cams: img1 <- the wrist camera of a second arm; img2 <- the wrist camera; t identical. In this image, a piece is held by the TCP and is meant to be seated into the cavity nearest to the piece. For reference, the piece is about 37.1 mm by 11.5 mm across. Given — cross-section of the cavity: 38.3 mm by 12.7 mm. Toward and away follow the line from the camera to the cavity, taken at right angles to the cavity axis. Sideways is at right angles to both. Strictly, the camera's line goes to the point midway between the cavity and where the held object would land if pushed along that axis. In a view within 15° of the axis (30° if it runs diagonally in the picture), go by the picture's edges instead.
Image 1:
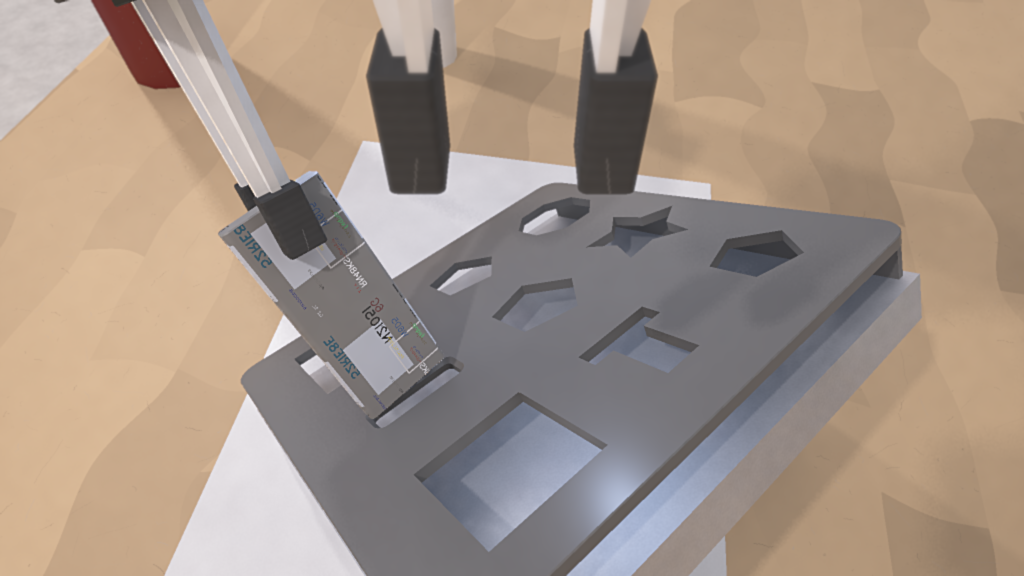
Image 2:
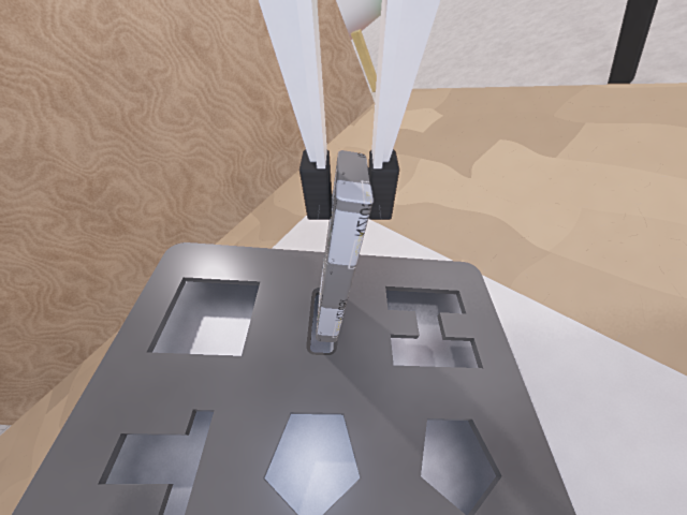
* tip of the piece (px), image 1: (405, 383)
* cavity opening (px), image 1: (415, 390)
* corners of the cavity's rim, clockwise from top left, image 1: (368, 413), (446, 358), (461, 367), (381, 426)
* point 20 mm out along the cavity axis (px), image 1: (394, 350)
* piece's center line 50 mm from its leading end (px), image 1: (331, 285)
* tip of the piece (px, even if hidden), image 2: (327, 312)
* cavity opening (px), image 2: (323, 318)
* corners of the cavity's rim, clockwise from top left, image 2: (315, 289), (335, 291), (333, 351), (309, 350)
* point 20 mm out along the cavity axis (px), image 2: (324, 301)
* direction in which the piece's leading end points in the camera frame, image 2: [-0.16, 0.71, 0.69]
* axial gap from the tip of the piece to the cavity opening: 4 mm
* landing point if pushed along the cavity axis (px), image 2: (327, 315)
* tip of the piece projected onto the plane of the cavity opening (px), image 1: (409, 391)

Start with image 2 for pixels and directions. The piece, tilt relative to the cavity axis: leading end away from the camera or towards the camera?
towards

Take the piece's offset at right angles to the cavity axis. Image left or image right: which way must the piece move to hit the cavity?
Image left

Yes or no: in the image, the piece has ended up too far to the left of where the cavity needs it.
No

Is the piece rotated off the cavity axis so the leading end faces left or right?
left

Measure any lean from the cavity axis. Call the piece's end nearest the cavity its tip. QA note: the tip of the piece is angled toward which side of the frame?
Left

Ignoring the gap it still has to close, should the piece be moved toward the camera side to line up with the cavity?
Yes

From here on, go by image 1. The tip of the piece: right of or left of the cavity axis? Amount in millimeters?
left, 2 mm
